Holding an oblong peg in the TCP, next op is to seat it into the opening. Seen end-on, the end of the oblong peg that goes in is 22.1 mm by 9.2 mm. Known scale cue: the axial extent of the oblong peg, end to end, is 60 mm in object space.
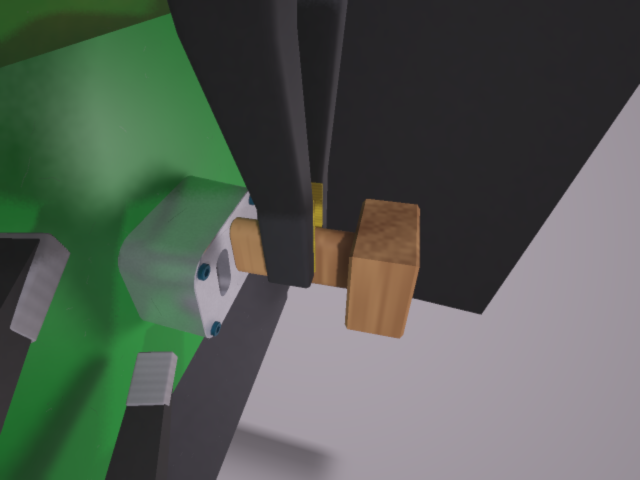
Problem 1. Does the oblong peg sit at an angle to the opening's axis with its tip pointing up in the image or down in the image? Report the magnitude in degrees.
down, 4 degrees
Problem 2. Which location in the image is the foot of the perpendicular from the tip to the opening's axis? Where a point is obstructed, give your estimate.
(239, 276)
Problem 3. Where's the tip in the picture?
(237, 244)
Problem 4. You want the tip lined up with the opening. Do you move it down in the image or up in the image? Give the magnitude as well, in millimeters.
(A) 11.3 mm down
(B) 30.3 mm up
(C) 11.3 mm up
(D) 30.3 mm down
A
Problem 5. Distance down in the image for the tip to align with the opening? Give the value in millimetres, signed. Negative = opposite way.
11.3
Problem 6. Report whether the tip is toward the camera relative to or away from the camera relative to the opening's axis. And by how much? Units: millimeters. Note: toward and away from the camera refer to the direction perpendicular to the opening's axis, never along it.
toward, 11.8 mm
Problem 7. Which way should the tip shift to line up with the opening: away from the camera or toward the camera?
away
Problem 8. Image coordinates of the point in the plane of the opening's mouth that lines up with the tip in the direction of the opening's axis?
(220, 240)
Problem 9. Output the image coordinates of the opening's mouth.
(224, 273)
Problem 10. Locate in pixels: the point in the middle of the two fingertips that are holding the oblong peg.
(298, 259)
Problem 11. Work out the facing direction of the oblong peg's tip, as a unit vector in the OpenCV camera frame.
[-0.97, -0.14, 0.18]
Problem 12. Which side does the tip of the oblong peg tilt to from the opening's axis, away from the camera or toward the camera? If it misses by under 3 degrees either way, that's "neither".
away
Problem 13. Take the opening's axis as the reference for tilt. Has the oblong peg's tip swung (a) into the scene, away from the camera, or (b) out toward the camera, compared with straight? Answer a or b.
a
